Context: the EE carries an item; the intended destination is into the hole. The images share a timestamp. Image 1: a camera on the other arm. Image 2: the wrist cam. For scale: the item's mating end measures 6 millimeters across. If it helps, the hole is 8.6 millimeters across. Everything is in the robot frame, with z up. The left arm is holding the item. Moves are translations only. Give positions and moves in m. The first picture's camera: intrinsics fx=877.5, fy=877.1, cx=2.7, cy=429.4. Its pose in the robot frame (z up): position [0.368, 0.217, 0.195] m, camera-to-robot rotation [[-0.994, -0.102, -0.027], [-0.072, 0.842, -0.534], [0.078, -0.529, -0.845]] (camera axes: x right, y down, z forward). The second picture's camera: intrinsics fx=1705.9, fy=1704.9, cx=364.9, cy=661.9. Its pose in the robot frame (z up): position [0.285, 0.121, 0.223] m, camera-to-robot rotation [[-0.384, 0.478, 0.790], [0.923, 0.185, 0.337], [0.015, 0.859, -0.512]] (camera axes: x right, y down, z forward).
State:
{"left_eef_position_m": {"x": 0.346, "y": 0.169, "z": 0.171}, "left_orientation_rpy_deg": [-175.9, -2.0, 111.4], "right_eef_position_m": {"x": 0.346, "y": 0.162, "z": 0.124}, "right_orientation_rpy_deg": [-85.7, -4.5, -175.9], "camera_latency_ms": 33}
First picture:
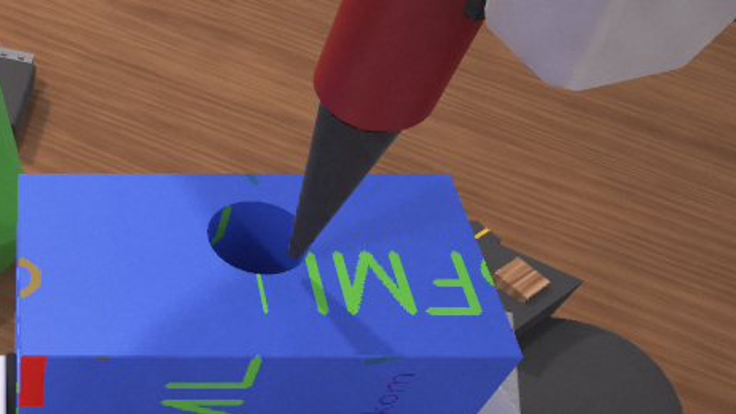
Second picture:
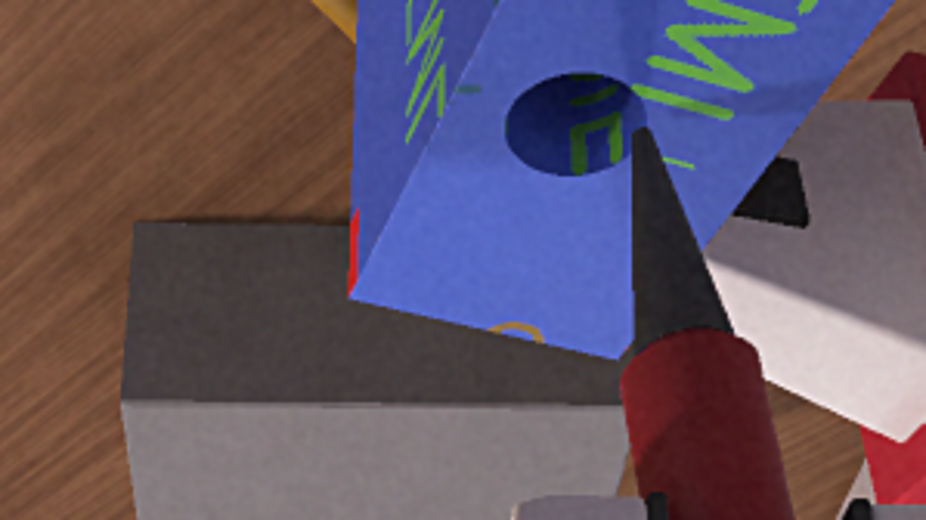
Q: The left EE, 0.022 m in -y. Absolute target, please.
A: {"x": 0.346, "y": 0.147, "z": 0.171}
